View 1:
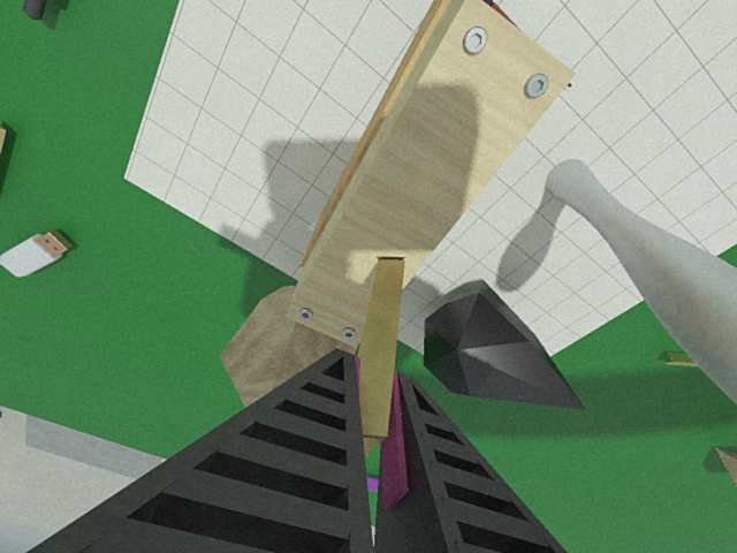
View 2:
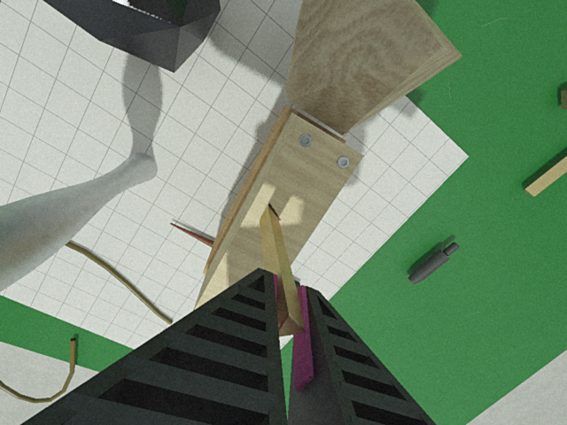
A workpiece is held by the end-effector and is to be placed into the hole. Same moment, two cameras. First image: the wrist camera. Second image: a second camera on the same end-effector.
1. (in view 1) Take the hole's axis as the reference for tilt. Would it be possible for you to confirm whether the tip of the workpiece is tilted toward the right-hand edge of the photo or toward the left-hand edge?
It is tilted toward the right-hand edge.

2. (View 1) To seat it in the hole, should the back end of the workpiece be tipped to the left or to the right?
right

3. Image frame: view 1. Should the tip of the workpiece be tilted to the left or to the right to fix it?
The tip should be tilted to the left.

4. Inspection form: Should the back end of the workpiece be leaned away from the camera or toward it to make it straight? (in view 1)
The back end should be leaned 2° away from the camera.

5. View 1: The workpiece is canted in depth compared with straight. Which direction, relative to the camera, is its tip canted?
Away from the camera

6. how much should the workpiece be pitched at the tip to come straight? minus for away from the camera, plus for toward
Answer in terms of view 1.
+2°
